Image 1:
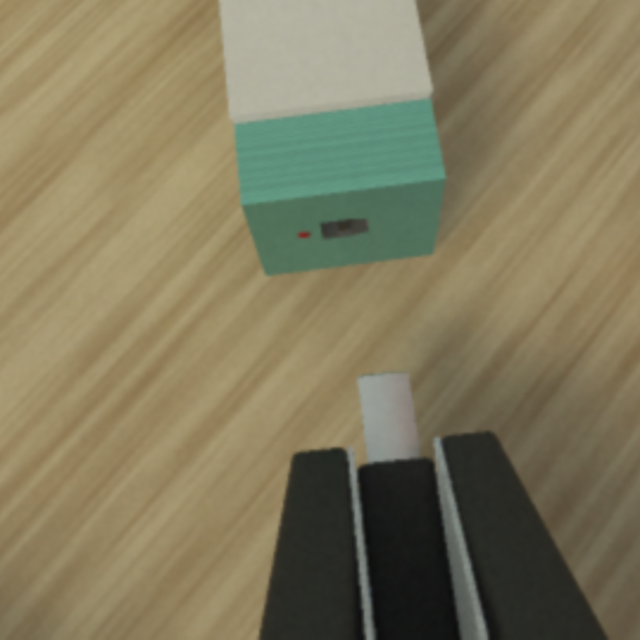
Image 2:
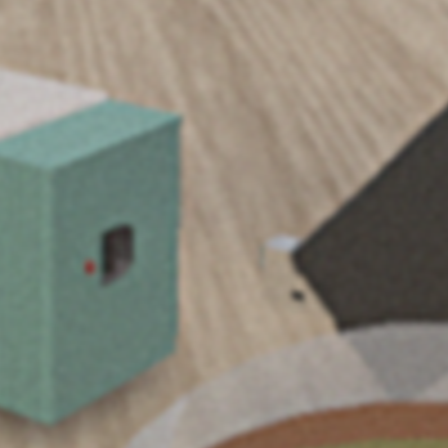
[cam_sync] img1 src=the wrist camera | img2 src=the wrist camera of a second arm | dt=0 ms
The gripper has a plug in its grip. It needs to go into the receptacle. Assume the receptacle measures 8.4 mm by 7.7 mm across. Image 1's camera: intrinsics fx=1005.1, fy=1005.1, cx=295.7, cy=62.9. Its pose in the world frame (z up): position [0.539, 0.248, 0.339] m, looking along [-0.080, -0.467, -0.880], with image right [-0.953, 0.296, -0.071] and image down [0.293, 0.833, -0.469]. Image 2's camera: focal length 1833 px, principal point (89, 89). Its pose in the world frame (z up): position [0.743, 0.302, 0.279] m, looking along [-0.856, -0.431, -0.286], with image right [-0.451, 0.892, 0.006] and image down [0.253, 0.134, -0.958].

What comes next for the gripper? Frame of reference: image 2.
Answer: Move the plug 4.3 mm toward the bottom of the picture and 0.5 mm nearer to the camera. Then slide it straight in.
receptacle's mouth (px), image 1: (345, 228)
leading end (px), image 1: (382, 378)
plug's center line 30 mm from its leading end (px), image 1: (413, 610)
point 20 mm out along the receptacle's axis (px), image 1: (362, 353)
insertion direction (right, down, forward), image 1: [-0.11, -0.87, 0.47]
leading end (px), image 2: (276, 265)
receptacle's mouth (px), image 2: (117, 253)
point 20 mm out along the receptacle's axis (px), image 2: (236, 287)
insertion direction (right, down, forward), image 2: [-0.79, -0.18, 0.59]
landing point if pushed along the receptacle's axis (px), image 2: (128, 223)
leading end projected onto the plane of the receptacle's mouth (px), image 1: (359, 218)
